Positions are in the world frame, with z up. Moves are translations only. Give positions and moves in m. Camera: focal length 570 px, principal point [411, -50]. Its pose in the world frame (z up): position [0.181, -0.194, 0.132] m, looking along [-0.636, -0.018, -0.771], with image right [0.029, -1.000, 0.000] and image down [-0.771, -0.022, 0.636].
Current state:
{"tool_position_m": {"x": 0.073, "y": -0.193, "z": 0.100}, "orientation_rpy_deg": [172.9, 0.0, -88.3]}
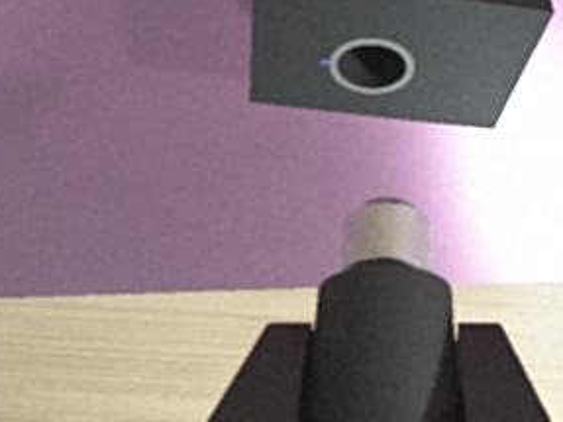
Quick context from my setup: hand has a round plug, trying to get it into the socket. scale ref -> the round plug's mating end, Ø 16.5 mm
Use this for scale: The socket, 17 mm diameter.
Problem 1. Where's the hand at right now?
{"x": 0.073, "y": -0.193, "z": 0.100}
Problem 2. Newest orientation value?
[172.9, 0.0, -88.3]
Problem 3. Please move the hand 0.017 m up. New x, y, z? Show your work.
Now at {"x": 0.073, "y": -0.193, "z": 0.100}
Move by {"x": 0.000, "y": 0.000, "z": 0.017}
x: 0.073 + 0.000 = 0.073
y: -0.193 + 0.000 = -0.193
z: 0.100 + 0.017 = 0.117
Answer: {"x": 0.073, "y": -0.193, "z": 0.117}
